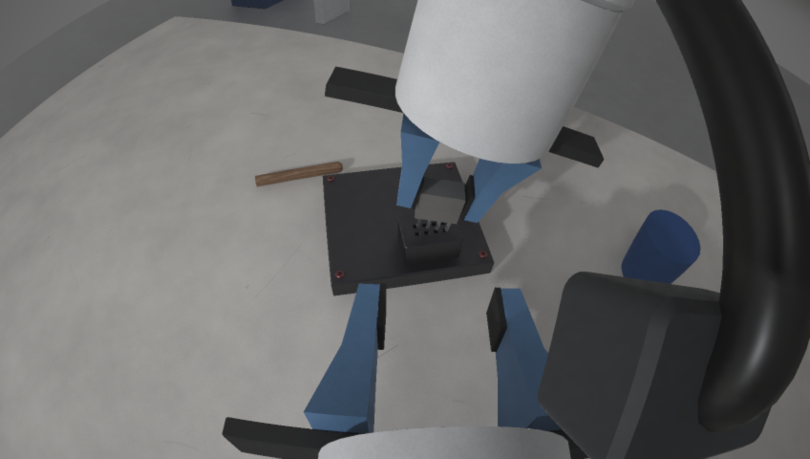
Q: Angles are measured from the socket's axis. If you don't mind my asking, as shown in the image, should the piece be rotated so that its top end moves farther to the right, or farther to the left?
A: Its top end should move 6° farther to the left.
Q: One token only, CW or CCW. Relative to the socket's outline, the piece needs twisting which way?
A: CCW
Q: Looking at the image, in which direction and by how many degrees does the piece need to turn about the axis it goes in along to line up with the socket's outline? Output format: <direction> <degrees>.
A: counterclockwise 15
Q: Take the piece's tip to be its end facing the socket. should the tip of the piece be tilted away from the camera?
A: no
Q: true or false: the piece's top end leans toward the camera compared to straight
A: true
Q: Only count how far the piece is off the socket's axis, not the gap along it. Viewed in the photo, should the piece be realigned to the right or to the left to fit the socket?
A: Left
